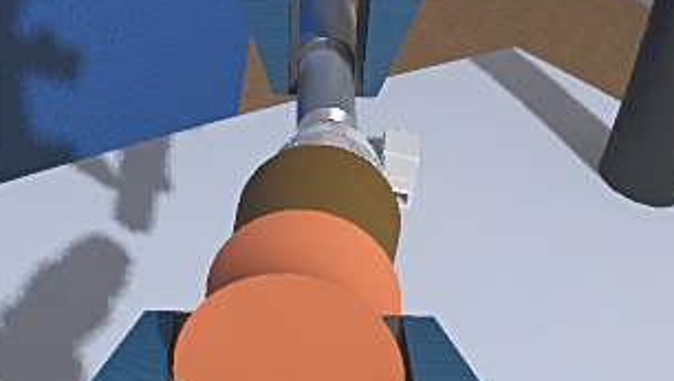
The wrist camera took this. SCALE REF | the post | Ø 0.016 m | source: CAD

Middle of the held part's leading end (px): [329, 166]
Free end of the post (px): [327, 138]
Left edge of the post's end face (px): [304, 139]
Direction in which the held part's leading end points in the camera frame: [0.09, -0.39, 0.92]
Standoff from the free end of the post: 29.3 mm
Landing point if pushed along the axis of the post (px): [326, 98]
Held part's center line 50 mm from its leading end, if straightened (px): [335, 331]

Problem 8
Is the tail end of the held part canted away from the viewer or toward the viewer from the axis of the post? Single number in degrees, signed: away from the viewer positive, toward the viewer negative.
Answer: -19

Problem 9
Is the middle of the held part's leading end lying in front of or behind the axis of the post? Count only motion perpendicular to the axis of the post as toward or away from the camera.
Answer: In front

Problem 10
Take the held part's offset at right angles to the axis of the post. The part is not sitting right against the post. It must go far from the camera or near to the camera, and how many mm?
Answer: Far from the camera, by 12.0 mm.
